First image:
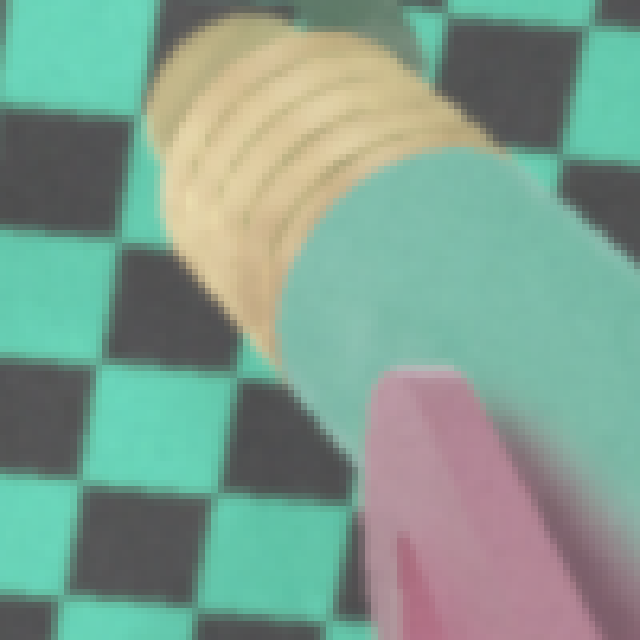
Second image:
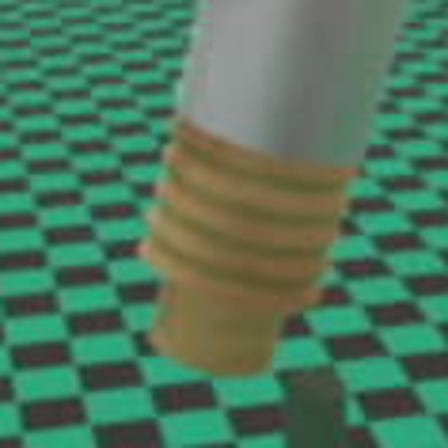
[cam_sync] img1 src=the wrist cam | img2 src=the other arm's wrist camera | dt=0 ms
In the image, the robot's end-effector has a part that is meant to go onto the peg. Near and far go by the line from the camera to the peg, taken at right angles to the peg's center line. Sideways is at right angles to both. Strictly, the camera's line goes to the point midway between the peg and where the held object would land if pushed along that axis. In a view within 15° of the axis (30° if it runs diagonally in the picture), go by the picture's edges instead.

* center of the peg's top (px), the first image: (382, 77)
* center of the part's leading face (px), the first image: (232, 100)
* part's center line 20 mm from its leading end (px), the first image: (402, 273)
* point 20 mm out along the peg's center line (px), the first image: (468, 247)
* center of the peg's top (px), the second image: (314, 375)
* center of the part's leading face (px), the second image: (209, 351)
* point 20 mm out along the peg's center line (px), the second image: (313, 182)
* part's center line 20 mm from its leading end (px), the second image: (264, 151)
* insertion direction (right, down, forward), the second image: [0.00, 0.88, 0.47]
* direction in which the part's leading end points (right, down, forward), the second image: [-0.27, 0.89, 0.36]
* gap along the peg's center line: 4.2 mm
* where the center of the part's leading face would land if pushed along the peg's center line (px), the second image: (211, 390)
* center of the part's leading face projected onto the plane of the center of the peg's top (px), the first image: (220, 68)

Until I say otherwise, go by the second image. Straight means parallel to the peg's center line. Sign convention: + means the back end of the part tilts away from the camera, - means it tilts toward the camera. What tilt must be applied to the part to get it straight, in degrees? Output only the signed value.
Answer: -5

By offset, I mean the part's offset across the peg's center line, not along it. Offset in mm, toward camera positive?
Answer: 2.6 mm

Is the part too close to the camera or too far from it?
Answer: Too close

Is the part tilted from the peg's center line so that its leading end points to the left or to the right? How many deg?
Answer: 16 deg left

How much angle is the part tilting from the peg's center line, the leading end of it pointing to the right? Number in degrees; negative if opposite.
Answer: -16

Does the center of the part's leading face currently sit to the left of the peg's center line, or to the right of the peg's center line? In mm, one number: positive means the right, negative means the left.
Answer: -10.0

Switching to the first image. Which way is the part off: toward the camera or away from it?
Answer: Toward the camera, 4.8 mm.

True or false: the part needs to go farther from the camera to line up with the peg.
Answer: True
